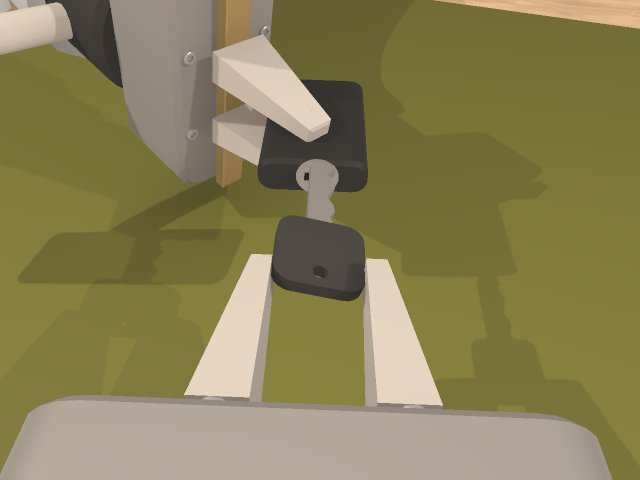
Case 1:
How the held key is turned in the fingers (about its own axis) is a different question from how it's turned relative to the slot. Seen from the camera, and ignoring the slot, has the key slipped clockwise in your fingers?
Yes

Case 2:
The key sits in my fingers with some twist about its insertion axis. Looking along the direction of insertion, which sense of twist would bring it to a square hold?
Counterclockwise

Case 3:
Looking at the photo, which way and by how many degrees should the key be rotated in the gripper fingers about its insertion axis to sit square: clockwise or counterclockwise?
counterclockwise, 13°

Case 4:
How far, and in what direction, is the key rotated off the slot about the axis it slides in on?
13 degrees clockwise

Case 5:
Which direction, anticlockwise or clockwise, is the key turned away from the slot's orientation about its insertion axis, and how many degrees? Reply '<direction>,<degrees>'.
clockwise,13

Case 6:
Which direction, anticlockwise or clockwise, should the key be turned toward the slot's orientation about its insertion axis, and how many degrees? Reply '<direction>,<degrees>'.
anticlockwise,13

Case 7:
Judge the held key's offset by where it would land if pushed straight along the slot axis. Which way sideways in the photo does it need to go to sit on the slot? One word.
left

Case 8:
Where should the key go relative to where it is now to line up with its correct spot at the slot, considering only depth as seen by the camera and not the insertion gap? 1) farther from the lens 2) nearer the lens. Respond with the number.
1

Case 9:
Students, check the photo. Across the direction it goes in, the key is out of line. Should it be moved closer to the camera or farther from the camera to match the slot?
Farther

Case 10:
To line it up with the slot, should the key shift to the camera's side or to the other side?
the other side
